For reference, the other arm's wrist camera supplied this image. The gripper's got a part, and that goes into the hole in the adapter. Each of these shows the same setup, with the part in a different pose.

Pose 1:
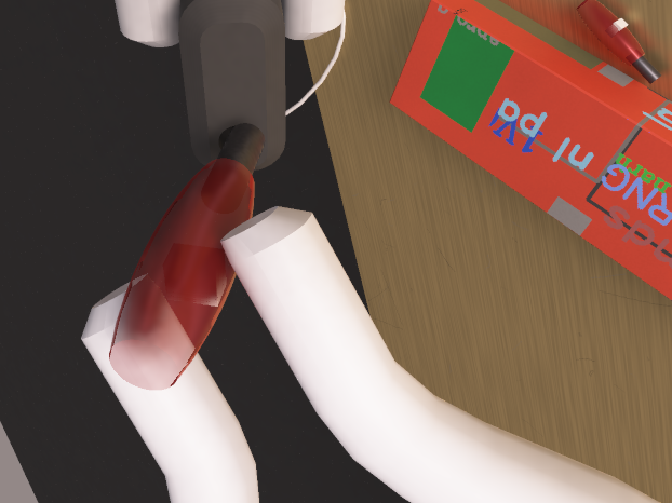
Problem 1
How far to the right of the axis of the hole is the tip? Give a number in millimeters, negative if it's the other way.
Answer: +1.2

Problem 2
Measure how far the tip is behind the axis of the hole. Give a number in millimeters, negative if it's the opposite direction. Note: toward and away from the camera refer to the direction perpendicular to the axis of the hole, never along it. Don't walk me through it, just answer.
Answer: -2.1

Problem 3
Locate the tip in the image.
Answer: [247, 138]

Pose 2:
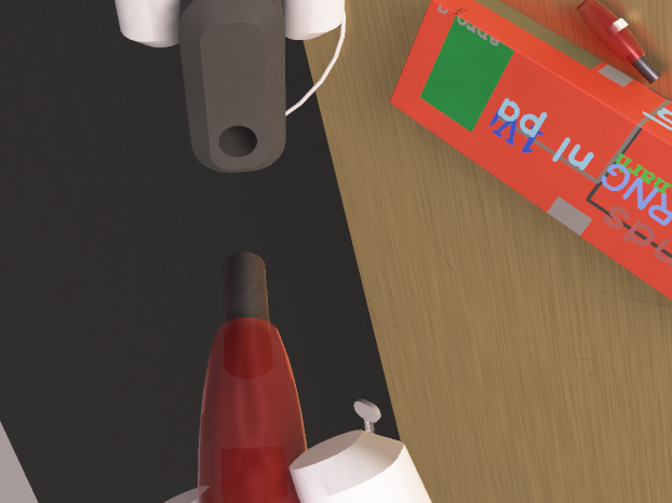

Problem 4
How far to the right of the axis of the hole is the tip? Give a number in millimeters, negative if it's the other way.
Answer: 0.0

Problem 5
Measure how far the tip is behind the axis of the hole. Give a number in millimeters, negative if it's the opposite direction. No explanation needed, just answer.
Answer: 0.0

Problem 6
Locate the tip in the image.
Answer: [243, 266]

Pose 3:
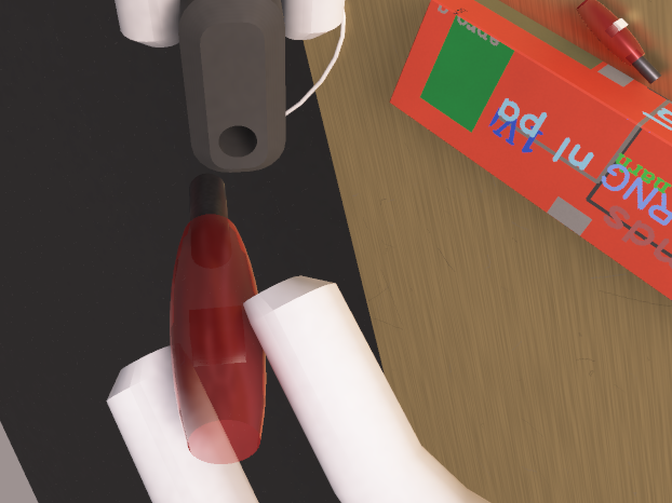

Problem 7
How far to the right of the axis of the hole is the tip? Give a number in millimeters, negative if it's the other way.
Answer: -3.9

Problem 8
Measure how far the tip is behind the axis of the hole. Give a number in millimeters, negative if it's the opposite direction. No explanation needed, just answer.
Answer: +2.7

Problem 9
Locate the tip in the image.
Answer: [207, 187]

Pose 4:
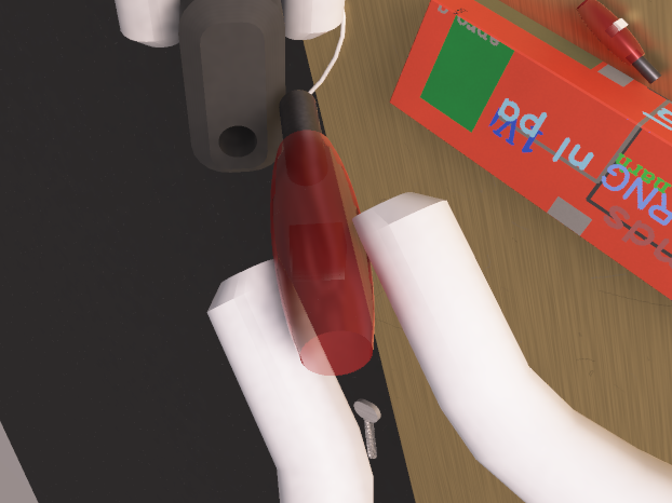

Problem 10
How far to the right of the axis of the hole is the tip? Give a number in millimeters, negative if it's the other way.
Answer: +7.6

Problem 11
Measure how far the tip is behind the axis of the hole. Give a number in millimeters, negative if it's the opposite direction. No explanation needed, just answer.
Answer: -4.8

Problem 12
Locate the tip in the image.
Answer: [297, 105]

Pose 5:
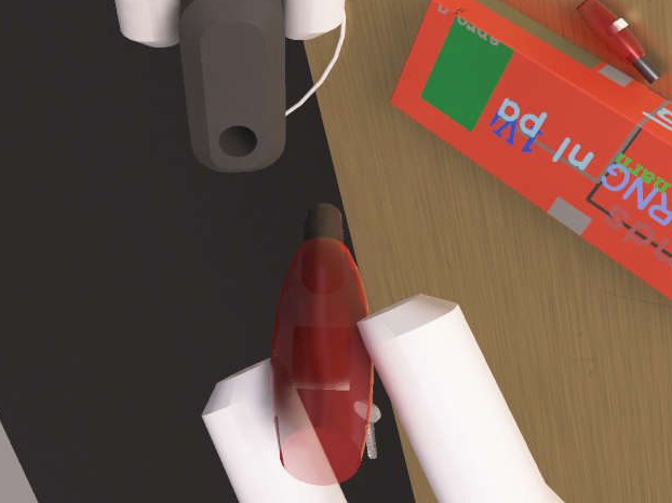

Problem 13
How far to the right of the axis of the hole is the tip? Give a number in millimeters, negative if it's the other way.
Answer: +9.2

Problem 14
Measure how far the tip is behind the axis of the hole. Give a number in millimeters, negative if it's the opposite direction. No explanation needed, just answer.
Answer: +4.6

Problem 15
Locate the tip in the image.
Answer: [323, 218]

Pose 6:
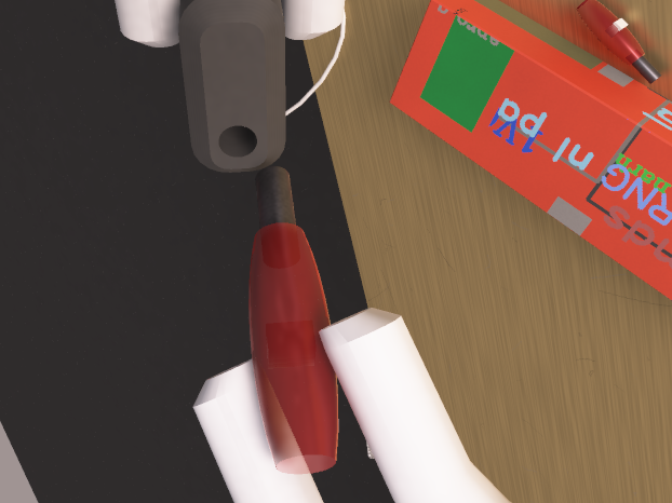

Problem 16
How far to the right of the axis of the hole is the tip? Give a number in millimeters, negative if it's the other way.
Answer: +3.9

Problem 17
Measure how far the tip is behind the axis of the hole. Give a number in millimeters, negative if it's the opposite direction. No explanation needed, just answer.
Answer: +4.8

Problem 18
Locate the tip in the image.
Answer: [272, 176]
